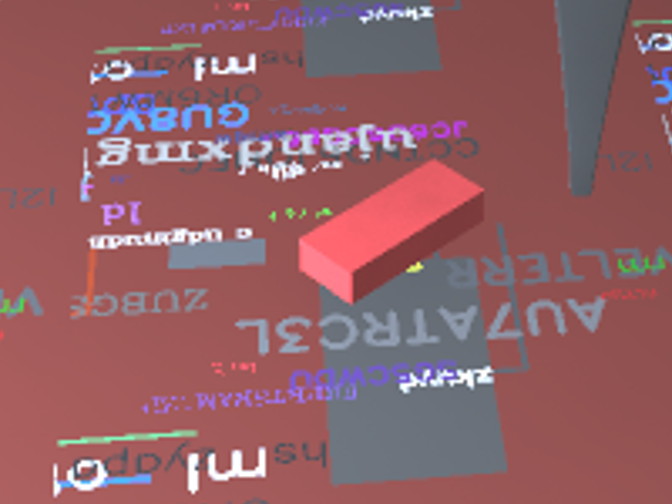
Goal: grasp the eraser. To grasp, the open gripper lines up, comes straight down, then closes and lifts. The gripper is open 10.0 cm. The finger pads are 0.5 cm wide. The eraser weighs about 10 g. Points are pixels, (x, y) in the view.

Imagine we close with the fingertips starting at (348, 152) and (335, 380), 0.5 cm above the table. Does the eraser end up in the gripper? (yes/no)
no
